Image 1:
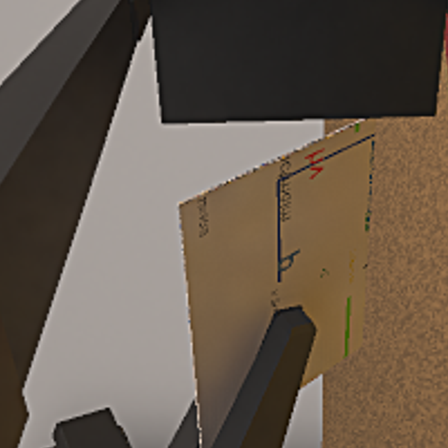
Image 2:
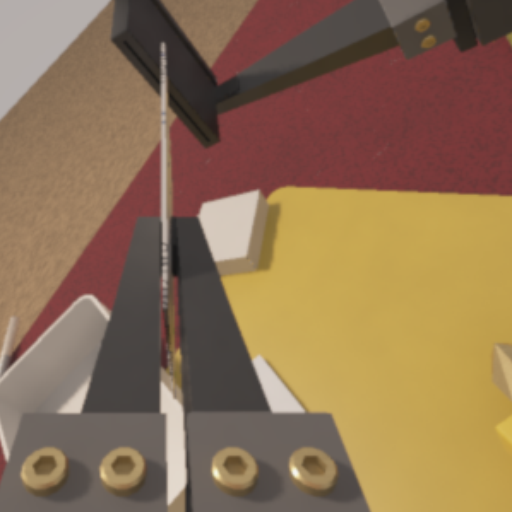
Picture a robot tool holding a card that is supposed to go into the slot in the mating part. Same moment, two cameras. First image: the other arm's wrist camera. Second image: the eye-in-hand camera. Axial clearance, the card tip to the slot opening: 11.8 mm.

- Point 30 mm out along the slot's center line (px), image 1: (298, 213)

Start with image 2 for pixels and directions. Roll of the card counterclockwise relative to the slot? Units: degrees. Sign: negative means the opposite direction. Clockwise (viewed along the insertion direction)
-32
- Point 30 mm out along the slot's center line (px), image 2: (172, 156)

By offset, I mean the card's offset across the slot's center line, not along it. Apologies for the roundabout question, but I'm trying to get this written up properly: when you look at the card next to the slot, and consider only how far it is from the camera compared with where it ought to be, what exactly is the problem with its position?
It's too close to the camera
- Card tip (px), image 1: (286, 154)
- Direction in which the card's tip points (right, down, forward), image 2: [0.00, -0.78, 0.63]
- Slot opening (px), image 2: (171, 96)
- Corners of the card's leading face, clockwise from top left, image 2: (161, 46), (164, 46), (171, 164), (168, 164)
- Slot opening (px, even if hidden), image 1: (299, 111)
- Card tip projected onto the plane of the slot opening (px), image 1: (286, 112)

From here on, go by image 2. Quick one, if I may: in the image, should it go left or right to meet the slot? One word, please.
right

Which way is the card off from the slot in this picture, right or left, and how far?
Left, 1 mm
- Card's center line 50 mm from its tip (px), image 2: (168, 233)
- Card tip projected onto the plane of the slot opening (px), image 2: (166, 90)
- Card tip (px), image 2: (167, 112)

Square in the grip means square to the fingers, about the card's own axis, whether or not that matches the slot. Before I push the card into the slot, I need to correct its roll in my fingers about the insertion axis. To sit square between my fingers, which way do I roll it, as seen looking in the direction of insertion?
Clockwise
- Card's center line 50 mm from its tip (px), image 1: (287, 307)
